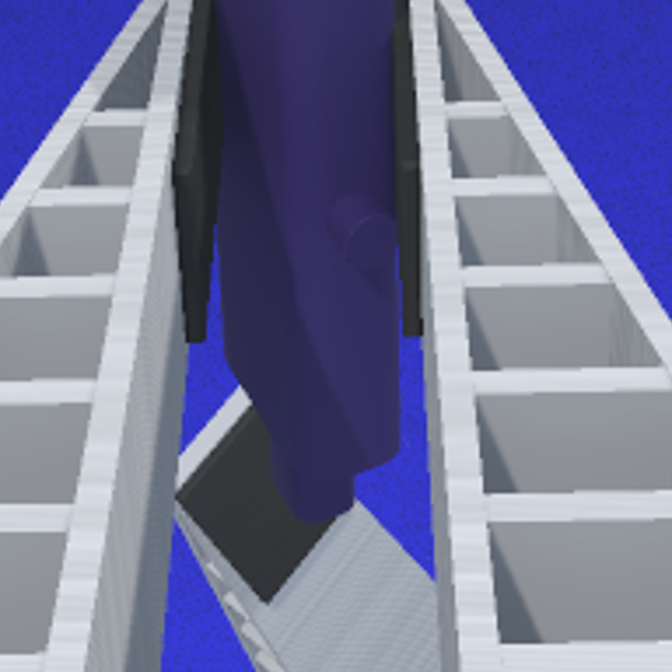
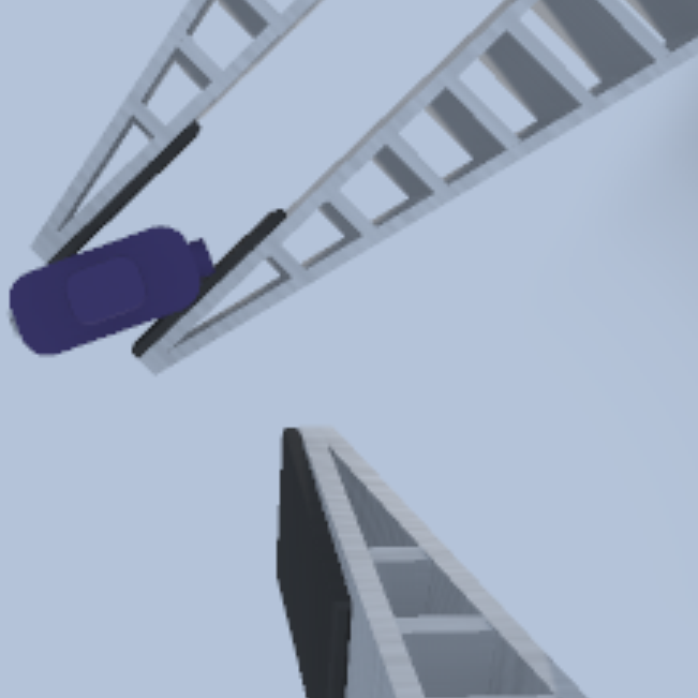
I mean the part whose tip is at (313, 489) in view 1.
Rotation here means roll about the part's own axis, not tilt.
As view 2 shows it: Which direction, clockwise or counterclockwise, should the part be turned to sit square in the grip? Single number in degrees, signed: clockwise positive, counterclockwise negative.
-24

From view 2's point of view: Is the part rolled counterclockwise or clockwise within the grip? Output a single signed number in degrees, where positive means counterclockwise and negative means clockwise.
-24

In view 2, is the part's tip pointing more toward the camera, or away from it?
Toward

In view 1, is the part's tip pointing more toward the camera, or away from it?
Away
